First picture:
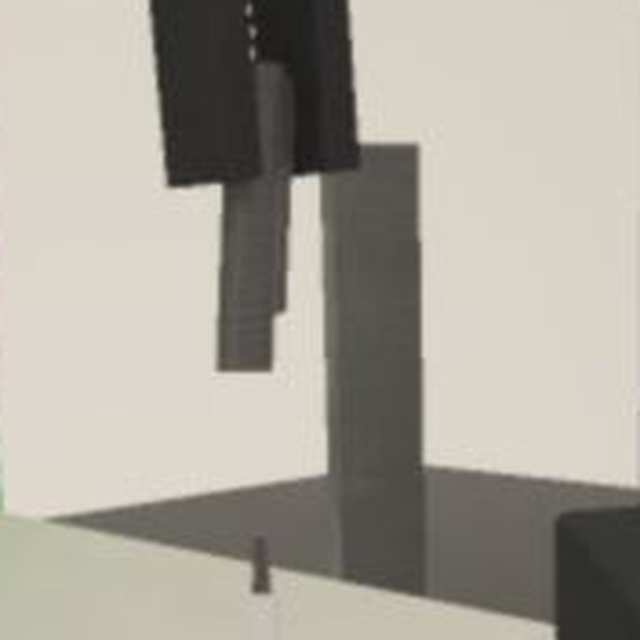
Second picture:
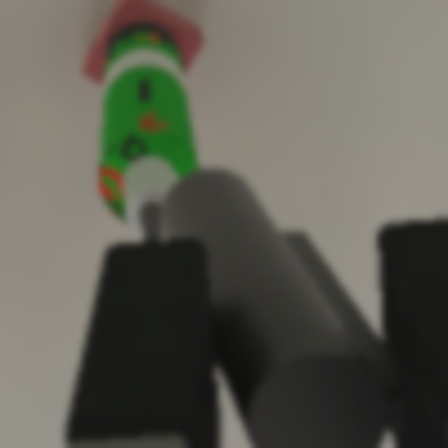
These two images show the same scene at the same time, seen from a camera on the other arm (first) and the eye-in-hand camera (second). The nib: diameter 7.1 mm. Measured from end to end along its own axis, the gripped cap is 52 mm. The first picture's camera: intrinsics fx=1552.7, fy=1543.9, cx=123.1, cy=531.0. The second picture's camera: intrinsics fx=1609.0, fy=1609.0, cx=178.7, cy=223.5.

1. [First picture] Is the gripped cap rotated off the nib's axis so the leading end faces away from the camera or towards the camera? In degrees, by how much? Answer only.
Towards, 4°

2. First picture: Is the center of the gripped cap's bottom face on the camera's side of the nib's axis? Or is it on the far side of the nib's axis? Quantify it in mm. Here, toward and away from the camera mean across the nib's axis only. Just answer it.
Far side, 12.2 mm

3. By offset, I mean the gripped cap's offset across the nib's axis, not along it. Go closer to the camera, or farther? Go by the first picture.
Closer.

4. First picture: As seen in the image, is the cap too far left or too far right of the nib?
Too far left
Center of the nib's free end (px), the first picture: x=259, y=534
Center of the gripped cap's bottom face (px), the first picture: x=244, y=372
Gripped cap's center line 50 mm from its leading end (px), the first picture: x=255, y=79
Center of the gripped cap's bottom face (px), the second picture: x=209, y=215
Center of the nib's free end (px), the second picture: x=153, y=240
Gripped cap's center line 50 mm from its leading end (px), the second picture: x=312, y=409
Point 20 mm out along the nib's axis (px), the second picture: x=156, y=297
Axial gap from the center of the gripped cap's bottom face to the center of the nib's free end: 26.7 mm
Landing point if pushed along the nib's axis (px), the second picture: x=198, y=148
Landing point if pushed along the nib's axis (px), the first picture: x=249, y=522

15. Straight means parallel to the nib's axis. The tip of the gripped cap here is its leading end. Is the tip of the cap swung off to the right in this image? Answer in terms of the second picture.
No.

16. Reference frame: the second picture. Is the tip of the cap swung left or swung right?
It's swung left.
